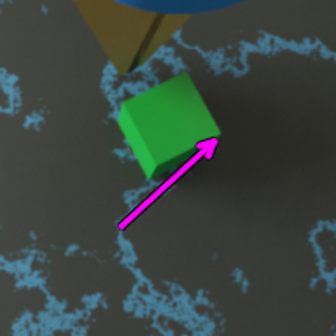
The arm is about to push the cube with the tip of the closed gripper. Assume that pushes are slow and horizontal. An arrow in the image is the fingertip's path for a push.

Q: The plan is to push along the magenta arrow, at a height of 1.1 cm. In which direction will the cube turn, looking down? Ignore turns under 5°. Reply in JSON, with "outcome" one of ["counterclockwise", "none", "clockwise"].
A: {"outcome": "counterclockwise"}
